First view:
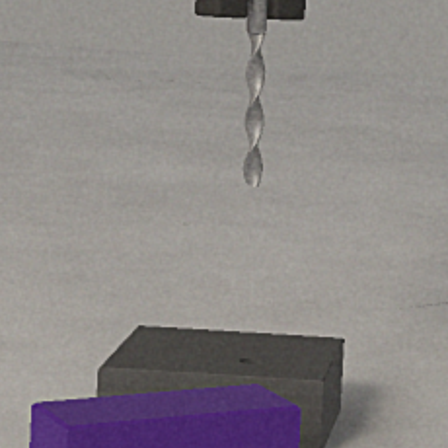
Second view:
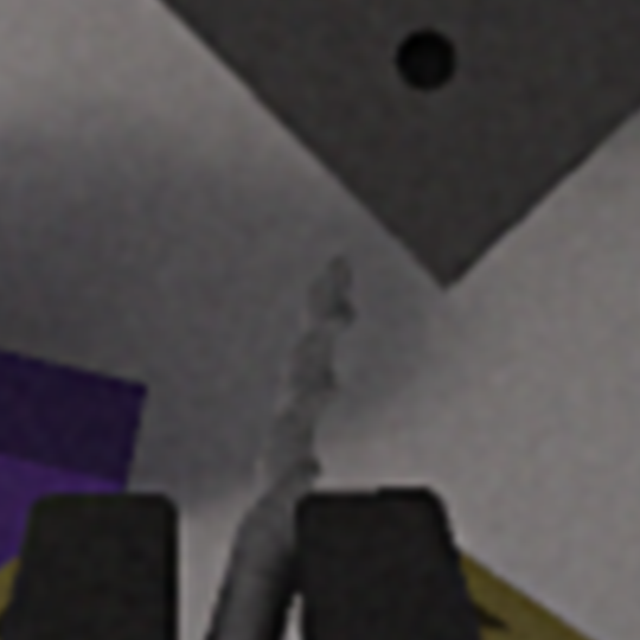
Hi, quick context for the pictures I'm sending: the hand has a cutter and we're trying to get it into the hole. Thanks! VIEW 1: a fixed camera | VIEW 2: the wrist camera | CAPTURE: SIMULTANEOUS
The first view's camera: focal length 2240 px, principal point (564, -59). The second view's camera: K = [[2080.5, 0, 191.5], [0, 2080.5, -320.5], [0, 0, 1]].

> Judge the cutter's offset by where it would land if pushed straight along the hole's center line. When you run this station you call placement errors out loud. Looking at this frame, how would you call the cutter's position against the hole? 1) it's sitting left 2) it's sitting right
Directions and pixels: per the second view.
1
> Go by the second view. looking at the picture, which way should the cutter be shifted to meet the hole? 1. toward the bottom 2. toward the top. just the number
2
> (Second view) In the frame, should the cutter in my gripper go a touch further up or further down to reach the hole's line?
up
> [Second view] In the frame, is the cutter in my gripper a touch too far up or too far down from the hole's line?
down
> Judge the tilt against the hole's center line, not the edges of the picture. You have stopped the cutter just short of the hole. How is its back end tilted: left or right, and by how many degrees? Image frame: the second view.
Left, 7°
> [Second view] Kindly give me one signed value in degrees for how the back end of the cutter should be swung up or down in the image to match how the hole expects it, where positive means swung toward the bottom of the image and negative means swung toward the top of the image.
-7°
